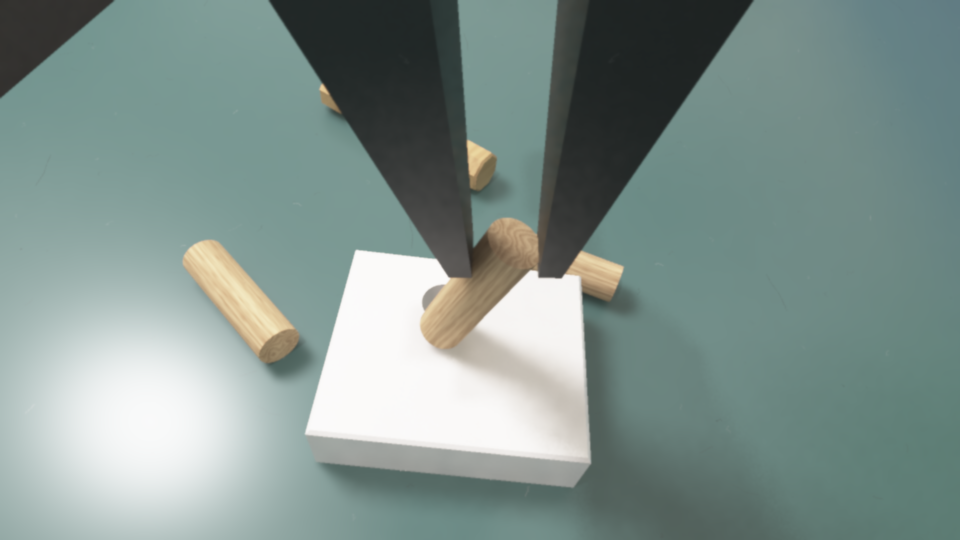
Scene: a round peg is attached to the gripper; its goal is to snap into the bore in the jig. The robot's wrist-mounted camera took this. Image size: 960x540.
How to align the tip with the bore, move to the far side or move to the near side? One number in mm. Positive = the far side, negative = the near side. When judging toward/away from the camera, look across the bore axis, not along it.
14
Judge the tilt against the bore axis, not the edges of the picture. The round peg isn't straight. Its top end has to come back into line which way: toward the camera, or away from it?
away
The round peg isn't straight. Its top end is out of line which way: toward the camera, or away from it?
toward
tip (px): [441, 327]
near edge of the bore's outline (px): [443, 321]
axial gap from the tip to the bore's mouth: 3 mm
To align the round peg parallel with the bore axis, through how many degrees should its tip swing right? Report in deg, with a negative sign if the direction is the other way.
19
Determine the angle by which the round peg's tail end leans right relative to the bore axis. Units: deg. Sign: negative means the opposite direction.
19
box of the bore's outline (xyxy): [421, 284, 467, 321]
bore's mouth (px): [444, 302]
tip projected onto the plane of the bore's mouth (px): [441, 331]
